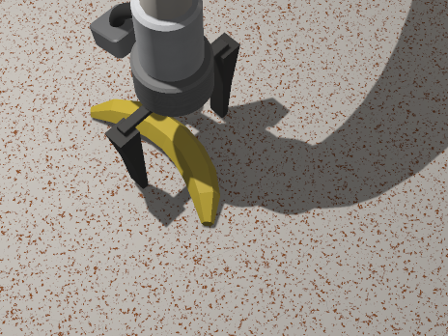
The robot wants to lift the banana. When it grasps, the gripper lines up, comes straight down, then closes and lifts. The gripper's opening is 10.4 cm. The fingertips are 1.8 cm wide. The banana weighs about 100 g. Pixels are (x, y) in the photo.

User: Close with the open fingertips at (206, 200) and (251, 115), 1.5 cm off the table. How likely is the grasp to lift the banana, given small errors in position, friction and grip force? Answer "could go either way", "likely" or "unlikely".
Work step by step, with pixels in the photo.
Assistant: Way in: a finger hits the banana at (199, 194).
Answer: unlikely
